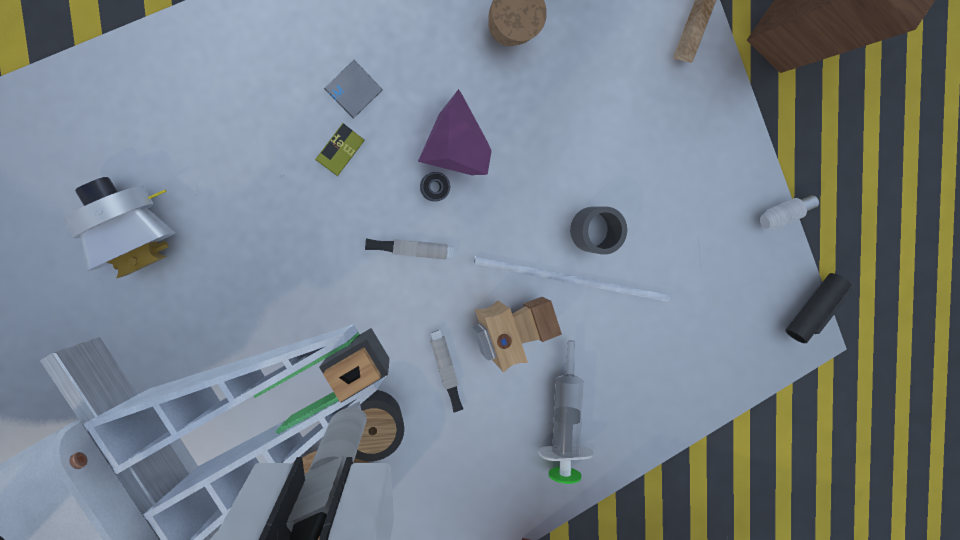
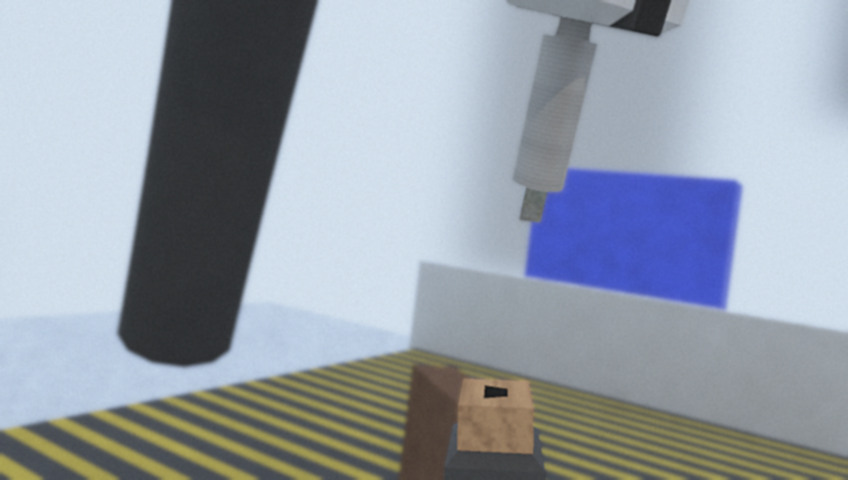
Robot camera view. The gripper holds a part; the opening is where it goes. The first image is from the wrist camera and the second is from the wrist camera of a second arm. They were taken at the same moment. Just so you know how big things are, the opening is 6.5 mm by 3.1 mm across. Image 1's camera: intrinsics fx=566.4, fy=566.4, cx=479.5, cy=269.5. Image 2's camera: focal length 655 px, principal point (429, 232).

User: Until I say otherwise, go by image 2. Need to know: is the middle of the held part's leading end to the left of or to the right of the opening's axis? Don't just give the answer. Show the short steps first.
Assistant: Tip at (529, 217), opening at (495, 392)
Gap along the axis ≈ 23.2 mm
Pushed straight in, it lands at (526, 393)
Its miss has a component of 30.9 px to the right
Scale that way ≈ 7.64 px/mm
Offset = 30.9 / 7.64 = 4.0 mm
Answer: Right
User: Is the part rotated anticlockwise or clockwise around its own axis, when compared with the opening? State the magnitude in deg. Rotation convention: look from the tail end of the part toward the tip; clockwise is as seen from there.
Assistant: Clockwise, 1°
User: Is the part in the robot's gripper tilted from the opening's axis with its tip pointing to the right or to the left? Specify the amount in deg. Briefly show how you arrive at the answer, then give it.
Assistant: Tip at (529, 217)
20 mm back along its center line: (565, 61)
If it were straight, that would be at (532, 62)
The difference has a component of 31.1 px to the right
At about 8.11 px/mm, that's 31.1 / 8.11 = 3.8 mm
Its tail end leans asin(3.8 / 20) = 11° that way, so its tip points to the left
Answer: Left, 11°
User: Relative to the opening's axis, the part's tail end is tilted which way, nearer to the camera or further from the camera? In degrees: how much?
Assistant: Nearer, 14°
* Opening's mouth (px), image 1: (351, 376)
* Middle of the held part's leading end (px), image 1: (352, 410)
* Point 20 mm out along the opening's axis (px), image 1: (344, 393)
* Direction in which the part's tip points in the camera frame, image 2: [-0.17, 0.94, 0.30]
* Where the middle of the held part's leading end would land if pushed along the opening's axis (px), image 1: (359, 388)
